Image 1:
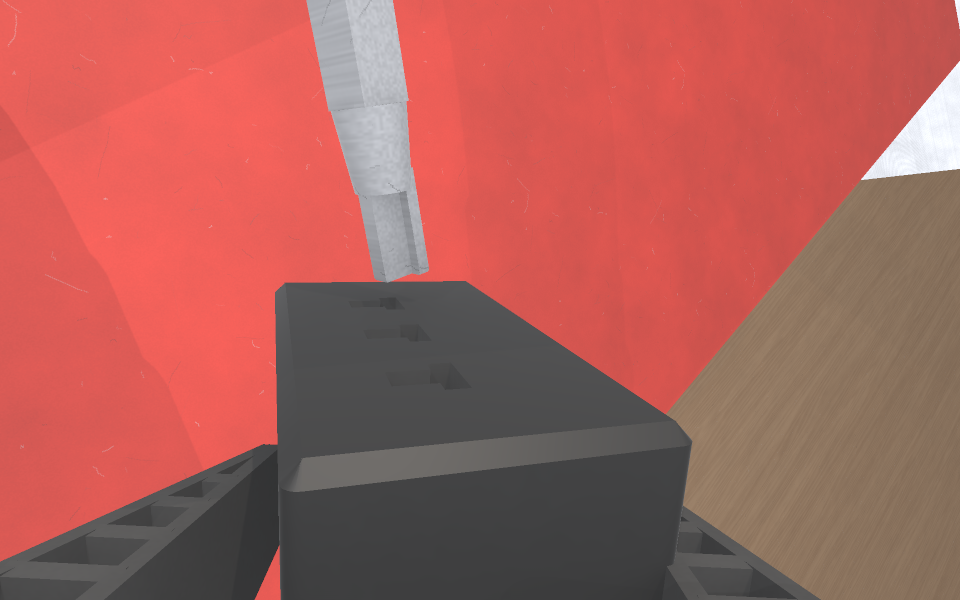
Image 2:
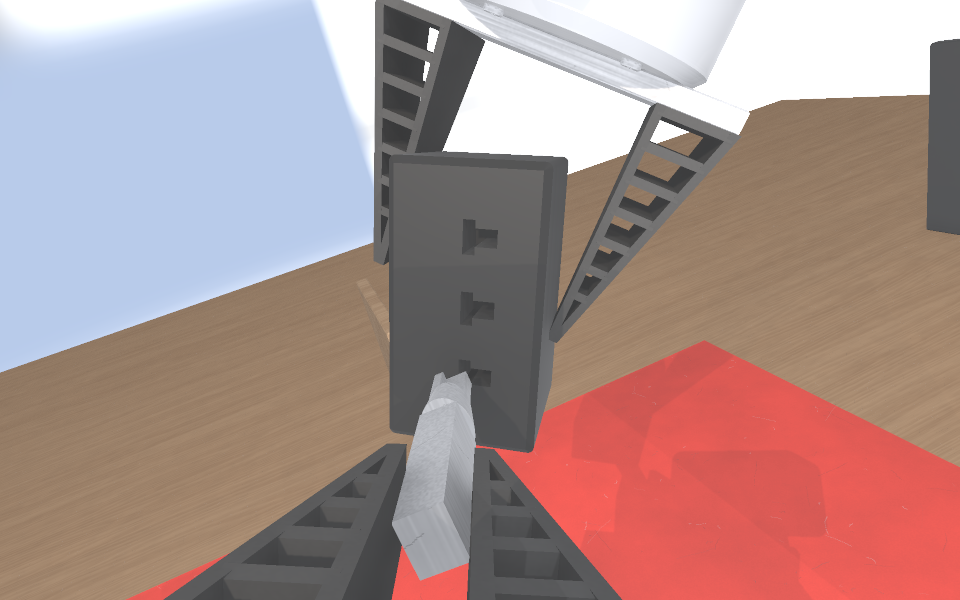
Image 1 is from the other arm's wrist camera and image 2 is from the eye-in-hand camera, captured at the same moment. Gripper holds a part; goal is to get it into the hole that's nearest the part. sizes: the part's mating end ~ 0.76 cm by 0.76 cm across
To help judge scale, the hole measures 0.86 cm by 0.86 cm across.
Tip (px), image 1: x=398, y=274
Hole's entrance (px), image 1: x=375, y=303
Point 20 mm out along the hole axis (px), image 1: x=377, y=184
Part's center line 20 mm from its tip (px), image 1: x=377, y=156
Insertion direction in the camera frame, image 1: [-0.06, 0.97, 0.22]
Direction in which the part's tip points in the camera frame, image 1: [0.12, 0.93, 0.34]
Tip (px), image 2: x=454, y=382
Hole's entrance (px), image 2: x=474, y=377
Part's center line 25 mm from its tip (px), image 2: x=448, y=423
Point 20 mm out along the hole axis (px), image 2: x=453, y=410
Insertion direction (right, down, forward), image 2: [0.22, -0.25, 0.94]
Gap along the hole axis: 5.0 mm
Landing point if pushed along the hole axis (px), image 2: x=460, y=375
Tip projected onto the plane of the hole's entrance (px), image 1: x=397, y=303
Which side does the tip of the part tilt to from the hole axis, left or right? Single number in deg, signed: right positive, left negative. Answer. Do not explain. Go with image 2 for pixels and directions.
-12.3
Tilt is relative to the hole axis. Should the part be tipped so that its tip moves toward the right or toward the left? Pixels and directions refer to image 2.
Its tip should move toward the right.
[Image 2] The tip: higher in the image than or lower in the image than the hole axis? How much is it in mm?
Higher, 0.2 mm
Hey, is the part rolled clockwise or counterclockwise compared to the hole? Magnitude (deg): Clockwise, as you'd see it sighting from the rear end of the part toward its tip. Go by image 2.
Counterclockwise, 25.6 deg
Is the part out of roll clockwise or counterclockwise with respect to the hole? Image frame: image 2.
Counterclockwise
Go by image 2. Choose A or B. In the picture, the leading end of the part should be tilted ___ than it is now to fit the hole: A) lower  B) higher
B
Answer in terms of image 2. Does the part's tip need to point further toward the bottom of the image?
No
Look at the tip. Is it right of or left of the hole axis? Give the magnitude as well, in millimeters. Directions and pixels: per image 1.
Right, 3.8 mm
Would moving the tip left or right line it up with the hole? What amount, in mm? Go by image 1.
Left, 3.8 mm
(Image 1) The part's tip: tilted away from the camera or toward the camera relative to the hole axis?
Away
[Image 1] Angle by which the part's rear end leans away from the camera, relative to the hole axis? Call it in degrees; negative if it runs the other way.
-5.7
